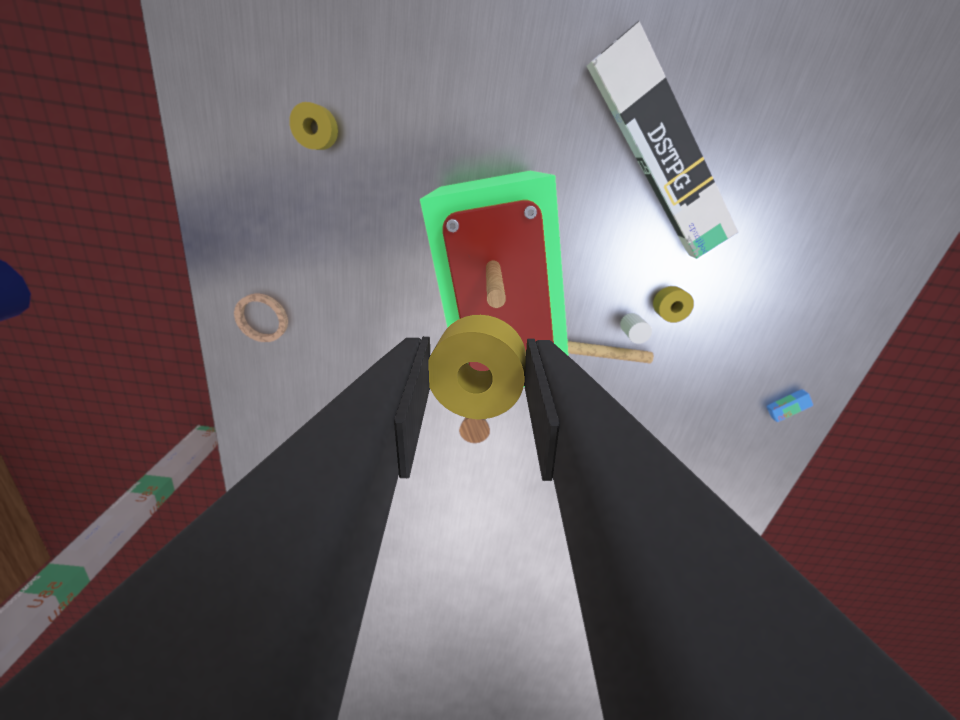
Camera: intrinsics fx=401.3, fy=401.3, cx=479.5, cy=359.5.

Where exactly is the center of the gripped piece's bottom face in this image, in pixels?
(481,356)

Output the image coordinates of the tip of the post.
(496,298)

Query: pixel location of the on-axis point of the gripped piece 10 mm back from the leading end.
(476,372)

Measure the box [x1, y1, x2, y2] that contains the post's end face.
[487, 289, 505, 307]

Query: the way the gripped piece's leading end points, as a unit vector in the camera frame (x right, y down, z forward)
[0.14, -0.44, 0.89]

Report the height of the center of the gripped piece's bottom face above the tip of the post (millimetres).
40.2

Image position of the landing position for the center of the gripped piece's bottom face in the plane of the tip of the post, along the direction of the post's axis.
(481,310)

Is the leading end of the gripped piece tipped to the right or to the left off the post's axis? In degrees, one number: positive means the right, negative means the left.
8

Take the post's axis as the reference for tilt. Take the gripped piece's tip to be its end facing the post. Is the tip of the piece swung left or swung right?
It's swung right.

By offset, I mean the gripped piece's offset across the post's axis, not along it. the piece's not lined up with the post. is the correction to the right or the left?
to the right

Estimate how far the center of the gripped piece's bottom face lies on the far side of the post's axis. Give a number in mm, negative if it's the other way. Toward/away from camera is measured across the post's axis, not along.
4.4
